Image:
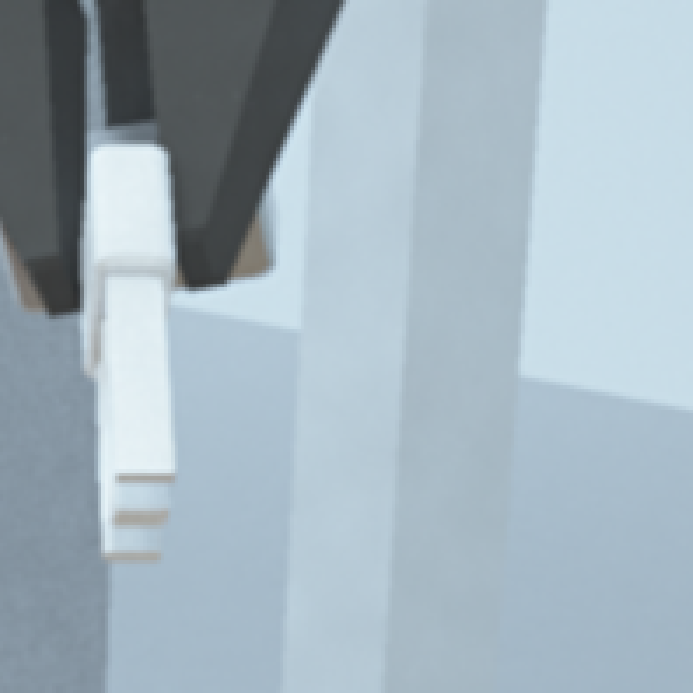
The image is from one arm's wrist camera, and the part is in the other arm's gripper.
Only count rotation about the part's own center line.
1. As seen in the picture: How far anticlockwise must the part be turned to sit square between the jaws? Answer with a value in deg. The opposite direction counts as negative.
+18.8
